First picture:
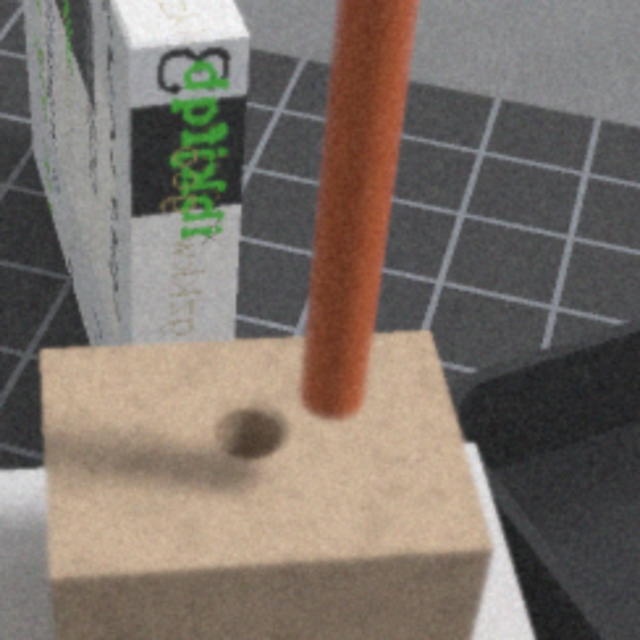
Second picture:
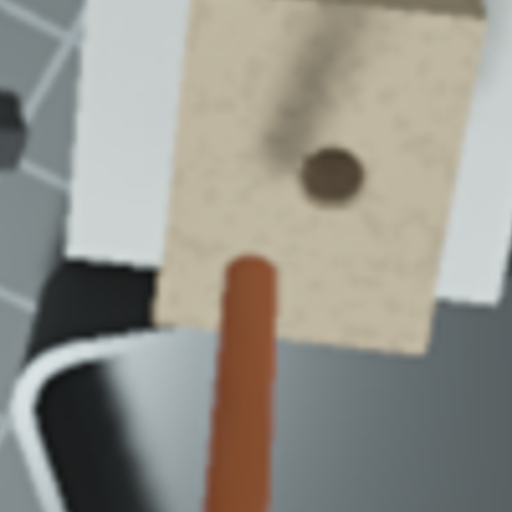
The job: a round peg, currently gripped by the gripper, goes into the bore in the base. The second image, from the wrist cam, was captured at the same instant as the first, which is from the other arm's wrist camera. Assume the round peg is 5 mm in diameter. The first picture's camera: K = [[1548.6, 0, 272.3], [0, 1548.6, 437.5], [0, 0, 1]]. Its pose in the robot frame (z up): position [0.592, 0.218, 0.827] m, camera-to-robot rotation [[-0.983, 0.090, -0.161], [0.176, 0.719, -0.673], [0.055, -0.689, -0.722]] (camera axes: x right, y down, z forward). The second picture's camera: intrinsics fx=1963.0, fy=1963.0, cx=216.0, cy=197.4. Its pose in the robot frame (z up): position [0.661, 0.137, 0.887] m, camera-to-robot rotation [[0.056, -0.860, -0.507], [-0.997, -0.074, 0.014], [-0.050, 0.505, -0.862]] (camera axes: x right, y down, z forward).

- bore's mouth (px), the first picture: (248, 429)
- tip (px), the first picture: (331, 397)
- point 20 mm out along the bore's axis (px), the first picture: (260, 245)
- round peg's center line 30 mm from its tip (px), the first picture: (370, 63)
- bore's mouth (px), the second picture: (332, 177)
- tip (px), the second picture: (251, 277)
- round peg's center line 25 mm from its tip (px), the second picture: (239, 454)
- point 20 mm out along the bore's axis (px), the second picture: (333, 299)
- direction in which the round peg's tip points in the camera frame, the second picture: [0.05, -0.50, 0.86]
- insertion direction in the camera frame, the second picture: [0.05, -0.50, 0.86]
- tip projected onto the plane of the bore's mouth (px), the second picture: (254, 219)
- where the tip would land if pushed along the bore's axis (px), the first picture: (321, 482)
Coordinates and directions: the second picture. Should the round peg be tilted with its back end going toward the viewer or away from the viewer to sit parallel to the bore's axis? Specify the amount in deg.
0°
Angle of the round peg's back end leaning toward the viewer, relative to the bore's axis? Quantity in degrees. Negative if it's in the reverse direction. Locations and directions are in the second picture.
0
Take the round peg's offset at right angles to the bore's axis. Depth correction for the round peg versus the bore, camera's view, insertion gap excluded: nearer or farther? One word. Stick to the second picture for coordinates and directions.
nearer
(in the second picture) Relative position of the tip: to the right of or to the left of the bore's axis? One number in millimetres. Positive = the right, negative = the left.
-7.0
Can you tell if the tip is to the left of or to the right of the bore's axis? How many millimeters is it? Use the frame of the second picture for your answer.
left, 7.0 mm
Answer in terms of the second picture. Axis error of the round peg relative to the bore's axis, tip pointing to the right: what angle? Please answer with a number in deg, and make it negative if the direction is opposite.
0
